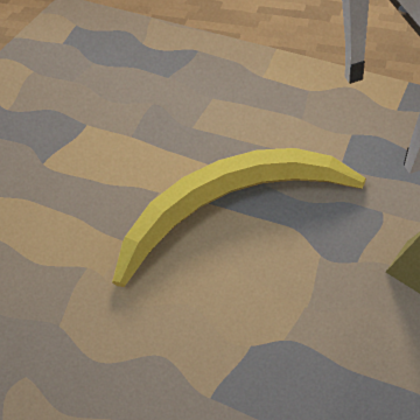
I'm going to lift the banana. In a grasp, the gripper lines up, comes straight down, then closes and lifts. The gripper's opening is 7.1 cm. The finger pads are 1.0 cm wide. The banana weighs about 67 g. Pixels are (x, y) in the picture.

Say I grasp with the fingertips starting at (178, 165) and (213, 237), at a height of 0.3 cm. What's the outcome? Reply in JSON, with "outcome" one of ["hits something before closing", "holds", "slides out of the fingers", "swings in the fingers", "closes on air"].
{"outcome": "holds"}
